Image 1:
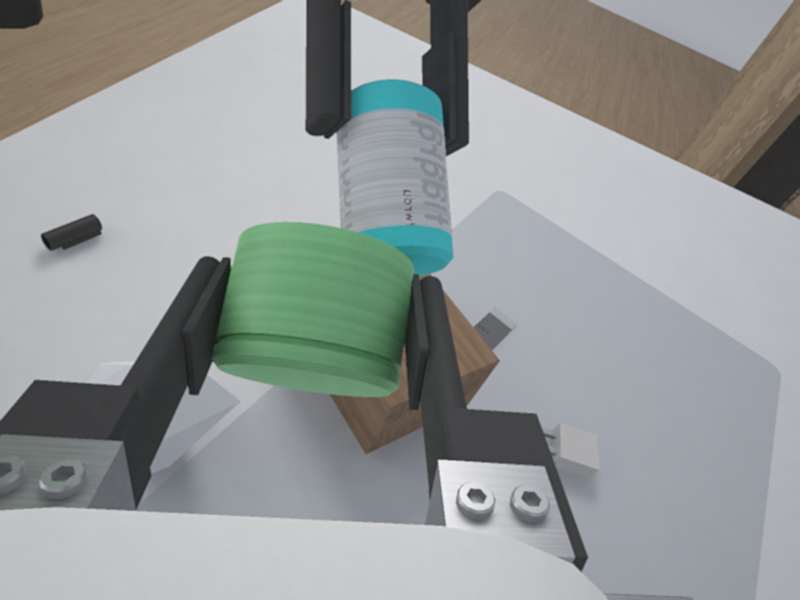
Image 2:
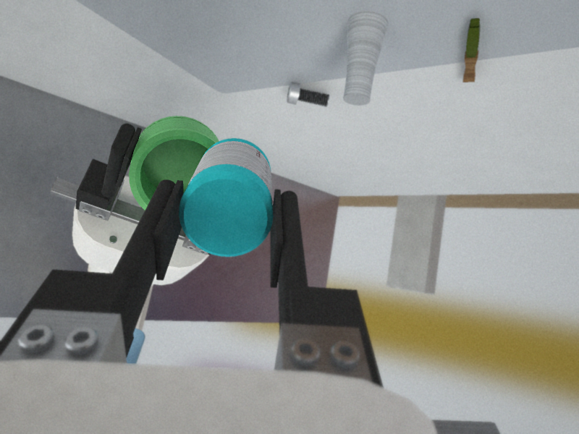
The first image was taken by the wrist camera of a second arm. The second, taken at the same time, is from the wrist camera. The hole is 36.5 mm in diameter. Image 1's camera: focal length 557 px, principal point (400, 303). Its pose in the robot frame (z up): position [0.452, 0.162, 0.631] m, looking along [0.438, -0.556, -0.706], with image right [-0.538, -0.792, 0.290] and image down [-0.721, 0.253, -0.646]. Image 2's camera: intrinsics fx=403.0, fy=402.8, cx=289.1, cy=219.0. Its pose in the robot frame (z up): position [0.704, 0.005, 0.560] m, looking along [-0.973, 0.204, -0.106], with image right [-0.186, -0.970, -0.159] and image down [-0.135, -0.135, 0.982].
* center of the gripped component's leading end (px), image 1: (398, 267)
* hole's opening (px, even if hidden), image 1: (327, 259)
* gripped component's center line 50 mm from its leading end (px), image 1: (388, 109)
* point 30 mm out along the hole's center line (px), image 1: (345, 158)
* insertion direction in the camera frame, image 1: [-0.13, 0.95, -0.27]
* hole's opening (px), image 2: (182, 179)
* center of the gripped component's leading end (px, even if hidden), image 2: (235, 172)
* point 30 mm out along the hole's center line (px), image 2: (185, 204)
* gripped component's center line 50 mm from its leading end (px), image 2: (226, 216)
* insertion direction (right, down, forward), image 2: [-0.27, -0.42, 0.87]
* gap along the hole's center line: 5.7 mm
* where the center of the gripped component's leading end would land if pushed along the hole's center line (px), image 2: (233, 168)
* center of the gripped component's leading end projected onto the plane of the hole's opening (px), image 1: (396, 286)

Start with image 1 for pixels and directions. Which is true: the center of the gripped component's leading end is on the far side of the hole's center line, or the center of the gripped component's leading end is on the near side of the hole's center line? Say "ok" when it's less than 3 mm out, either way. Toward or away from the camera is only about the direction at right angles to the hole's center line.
far side

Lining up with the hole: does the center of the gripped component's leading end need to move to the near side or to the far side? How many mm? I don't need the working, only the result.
near side, 14.1 mm

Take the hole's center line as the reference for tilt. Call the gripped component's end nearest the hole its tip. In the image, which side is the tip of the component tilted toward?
Right

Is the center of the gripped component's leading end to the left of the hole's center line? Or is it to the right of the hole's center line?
right

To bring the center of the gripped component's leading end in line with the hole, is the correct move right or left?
left

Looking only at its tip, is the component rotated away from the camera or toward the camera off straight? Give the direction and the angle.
Away from the camera, 5°

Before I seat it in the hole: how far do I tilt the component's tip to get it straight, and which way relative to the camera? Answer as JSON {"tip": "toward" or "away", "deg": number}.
{"tip": "toward", "deg": 5}
